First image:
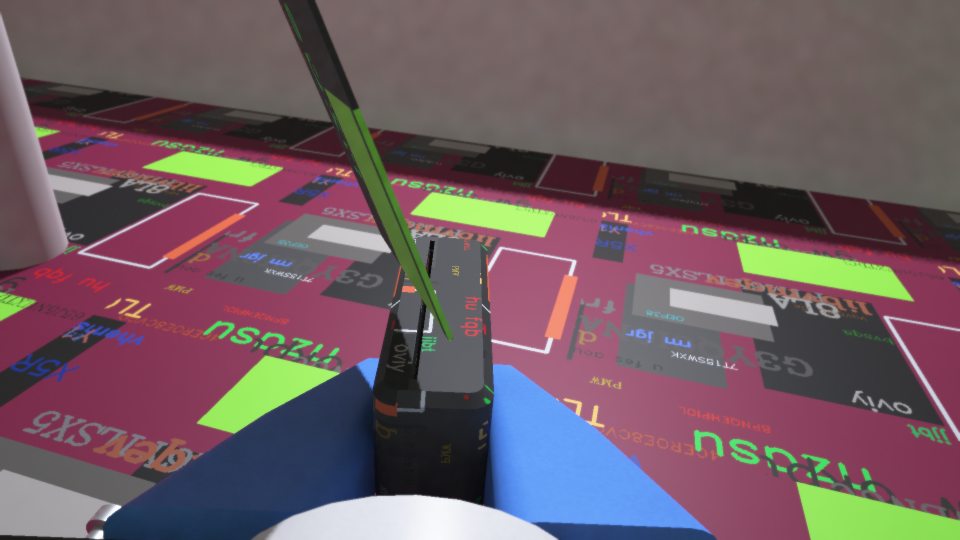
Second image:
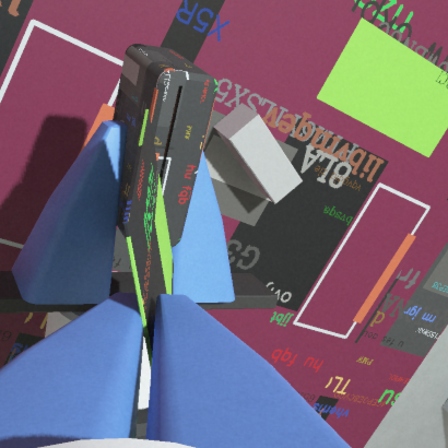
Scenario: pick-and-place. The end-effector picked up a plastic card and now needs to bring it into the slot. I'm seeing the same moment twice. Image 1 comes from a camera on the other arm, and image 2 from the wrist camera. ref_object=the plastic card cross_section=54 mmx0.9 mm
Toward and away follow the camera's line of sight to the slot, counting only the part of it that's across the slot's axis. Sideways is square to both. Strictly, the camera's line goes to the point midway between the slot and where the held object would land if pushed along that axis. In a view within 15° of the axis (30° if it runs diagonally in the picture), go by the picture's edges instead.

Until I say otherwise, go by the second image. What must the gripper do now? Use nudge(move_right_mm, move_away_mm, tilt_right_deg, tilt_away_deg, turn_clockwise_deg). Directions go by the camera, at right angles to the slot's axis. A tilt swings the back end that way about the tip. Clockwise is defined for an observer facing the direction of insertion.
nudge(5.9, -1.9, 14, 16, 20)
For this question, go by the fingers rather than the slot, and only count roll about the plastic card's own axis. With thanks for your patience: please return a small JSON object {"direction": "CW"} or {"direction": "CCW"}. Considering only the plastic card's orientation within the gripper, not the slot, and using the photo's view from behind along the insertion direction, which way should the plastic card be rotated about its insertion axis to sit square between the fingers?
{"direction": "CW"}
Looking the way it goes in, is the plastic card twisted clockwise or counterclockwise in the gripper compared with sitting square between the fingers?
It's twisted counterclockwise in the gripper.
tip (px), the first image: (410,277)
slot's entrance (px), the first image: (424,296)
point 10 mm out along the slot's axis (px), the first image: (425,254)
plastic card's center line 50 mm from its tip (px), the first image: (298,14)
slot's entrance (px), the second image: (163,165)
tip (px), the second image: (160,190)
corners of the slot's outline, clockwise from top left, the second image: (178,88), (181,89), (149,235), (146,235)
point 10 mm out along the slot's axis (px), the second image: (173,177)
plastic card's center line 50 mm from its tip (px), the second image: (154,262)
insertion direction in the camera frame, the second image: [-0.36, -0.43, 0.83]
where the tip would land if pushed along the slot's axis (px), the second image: (152,180)
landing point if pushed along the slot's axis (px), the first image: (410,310)
